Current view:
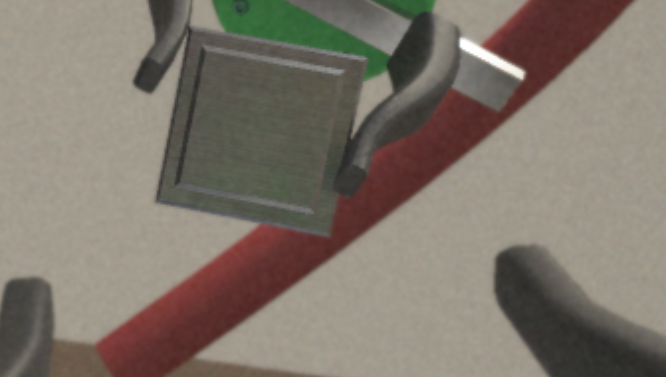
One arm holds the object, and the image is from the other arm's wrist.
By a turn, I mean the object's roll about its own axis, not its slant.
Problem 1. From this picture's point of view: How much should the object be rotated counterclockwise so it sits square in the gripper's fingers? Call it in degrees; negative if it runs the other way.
-17
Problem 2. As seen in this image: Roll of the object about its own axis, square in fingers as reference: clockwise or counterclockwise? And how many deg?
17° counterclockwise
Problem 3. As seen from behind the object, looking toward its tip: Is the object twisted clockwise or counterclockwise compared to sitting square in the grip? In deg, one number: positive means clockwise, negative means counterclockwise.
17
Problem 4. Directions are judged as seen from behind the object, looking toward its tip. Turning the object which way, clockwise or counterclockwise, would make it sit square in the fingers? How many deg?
17° counterclockwise
